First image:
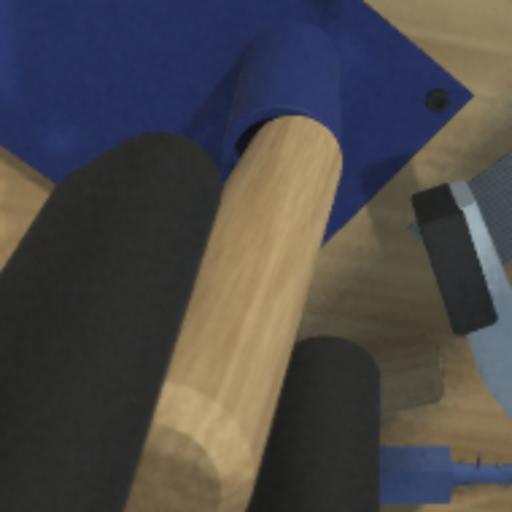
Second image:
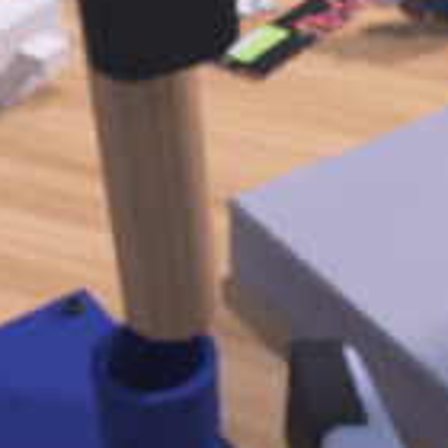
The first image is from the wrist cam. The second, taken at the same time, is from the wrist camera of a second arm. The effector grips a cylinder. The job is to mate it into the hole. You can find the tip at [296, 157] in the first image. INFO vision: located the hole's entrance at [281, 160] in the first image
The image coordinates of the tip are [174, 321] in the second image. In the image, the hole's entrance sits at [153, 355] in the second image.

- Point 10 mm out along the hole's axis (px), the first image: [277, 193]
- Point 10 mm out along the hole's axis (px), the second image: [149, 304]
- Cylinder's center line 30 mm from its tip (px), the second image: [150, 131]
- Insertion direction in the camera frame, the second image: [0.06, 0.76, 0.65]
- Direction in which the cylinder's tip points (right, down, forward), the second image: [0.11, 0.86, 0.49]
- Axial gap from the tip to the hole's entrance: 5 mm
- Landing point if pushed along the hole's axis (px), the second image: [176, 344]
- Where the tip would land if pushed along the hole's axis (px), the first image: [297, 143]
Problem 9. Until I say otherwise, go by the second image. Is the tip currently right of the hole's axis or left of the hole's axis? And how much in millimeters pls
Right, 4 mm
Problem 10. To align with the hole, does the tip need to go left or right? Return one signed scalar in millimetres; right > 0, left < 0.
-4
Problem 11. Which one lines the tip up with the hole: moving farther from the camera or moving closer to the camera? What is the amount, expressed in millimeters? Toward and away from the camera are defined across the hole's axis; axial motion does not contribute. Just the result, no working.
Closer, 2 mm
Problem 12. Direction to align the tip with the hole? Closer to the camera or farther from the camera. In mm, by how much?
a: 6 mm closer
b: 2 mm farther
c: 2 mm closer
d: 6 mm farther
c
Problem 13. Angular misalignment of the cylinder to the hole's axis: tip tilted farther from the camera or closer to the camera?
Closer
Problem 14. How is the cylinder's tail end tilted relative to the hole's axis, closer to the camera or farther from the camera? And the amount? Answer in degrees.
Farther, 11°
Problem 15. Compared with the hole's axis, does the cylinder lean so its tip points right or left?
Right
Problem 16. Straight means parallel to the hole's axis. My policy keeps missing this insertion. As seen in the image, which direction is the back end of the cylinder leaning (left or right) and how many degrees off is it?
Left, 3 degrees
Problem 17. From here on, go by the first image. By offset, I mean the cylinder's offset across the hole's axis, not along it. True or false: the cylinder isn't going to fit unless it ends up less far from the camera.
False
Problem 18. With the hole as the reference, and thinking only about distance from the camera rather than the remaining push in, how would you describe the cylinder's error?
Closer to the camera than the target
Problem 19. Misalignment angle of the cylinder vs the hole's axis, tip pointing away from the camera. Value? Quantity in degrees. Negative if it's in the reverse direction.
9
